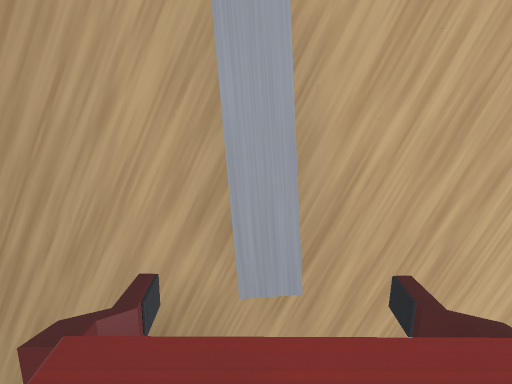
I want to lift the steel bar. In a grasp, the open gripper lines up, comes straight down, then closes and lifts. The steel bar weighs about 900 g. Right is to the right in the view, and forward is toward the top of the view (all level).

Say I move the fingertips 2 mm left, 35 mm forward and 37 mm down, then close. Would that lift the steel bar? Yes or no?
No

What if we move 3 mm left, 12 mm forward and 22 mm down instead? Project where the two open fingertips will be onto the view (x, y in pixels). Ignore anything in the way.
[162, 234] and [365, 236]

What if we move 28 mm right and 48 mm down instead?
[240, 237] and [410, 239]

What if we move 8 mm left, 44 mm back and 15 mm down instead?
[155, 363] and [348, 364]

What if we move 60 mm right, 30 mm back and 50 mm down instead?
[302, 290] and [463, 291]

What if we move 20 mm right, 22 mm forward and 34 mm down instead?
[220, 203] and [410, 205]

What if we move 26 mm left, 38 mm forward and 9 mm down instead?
[86, 183] and [319, 185]
